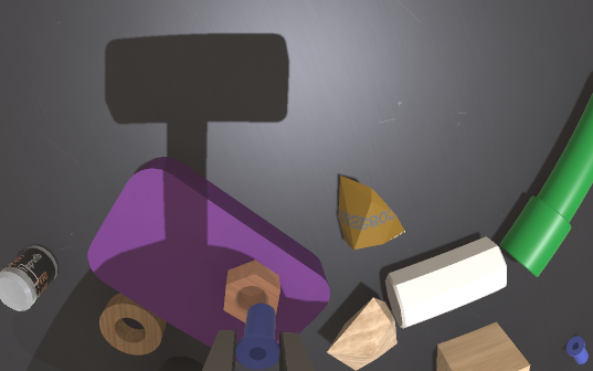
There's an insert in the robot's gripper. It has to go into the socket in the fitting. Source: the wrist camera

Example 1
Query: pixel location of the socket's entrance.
(251, 300)
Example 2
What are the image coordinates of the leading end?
(261, 314)
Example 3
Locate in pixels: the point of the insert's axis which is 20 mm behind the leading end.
(258, 348)
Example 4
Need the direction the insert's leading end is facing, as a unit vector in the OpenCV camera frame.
[0.11, -0.34, 0.93]
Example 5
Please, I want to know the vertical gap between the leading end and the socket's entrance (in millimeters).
1.9 mm
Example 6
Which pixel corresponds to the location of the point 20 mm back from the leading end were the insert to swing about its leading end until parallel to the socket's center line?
(262, 349)
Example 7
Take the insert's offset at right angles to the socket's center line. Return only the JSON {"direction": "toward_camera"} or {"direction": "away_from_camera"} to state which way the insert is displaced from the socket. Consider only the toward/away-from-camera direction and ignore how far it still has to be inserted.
{"direction": "away_from_camera"}
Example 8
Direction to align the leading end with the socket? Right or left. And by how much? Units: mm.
Left, 3.7 mm
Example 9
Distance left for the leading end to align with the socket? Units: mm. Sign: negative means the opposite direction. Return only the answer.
3.7
